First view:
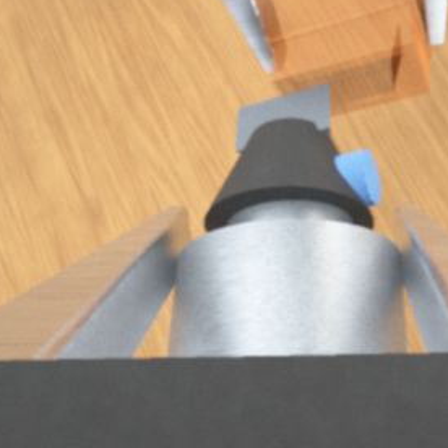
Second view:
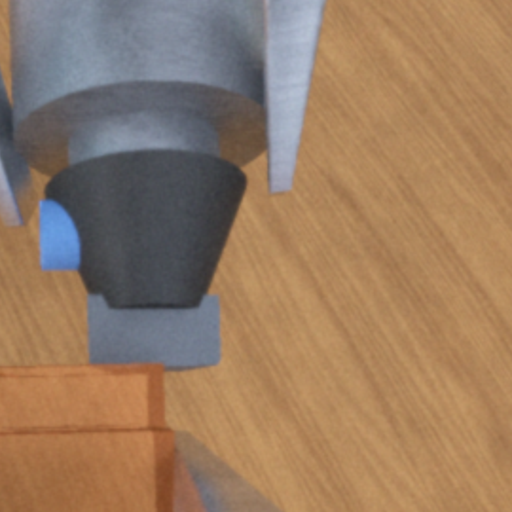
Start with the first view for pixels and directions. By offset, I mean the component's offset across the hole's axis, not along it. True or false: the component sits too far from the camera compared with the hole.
True
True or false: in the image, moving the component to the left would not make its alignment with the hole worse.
False
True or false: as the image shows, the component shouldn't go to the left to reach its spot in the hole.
True
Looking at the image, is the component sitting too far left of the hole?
Yes
